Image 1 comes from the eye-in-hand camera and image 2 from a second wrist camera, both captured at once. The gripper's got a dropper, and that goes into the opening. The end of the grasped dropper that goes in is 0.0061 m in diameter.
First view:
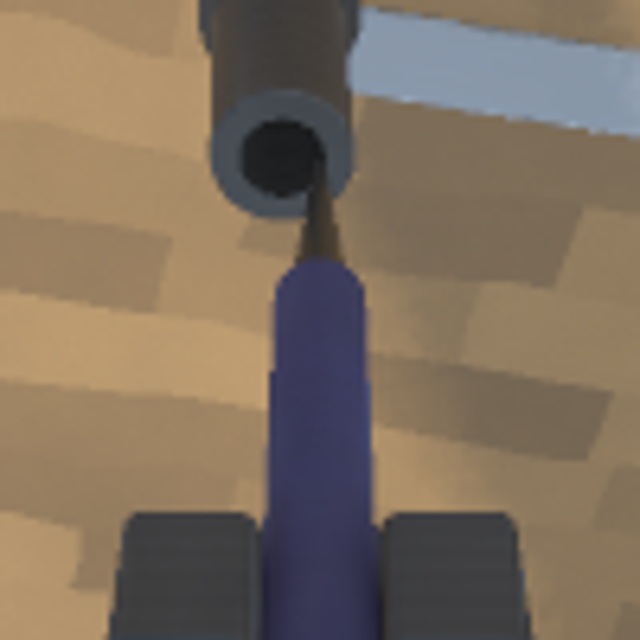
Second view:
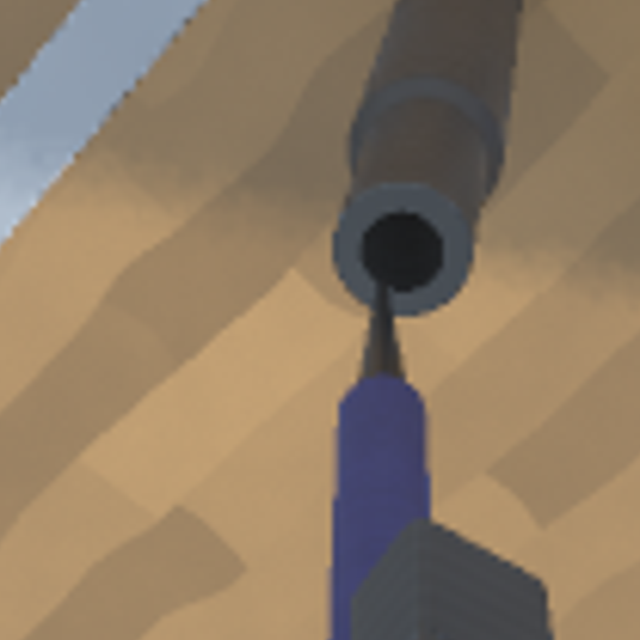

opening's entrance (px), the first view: [282, 158]
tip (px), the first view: [319, 164]
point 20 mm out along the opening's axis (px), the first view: [284, 257]
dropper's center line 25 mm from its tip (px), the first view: [319, 269]
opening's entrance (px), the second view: [402, 252]
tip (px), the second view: [382, 285]
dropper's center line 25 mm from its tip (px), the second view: [382, 385]
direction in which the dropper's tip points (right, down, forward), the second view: [0.00, -0.60, 0.80]
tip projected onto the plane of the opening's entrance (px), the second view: [383, 280]
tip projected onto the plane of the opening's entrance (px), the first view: [319, 158]

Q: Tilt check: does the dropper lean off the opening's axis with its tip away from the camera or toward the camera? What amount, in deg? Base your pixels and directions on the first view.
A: 5.6 deg away

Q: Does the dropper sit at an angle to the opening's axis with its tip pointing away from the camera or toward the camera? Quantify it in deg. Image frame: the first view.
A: 5.6 deg away

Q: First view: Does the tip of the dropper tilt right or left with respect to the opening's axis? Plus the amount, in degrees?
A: 1.3 deg right

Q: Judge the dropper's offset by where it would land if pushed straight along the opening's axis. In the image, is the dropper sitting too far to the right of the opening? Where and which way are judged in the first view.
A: Yes

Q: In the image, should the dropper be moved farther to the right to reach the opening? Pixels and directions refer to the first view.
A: No
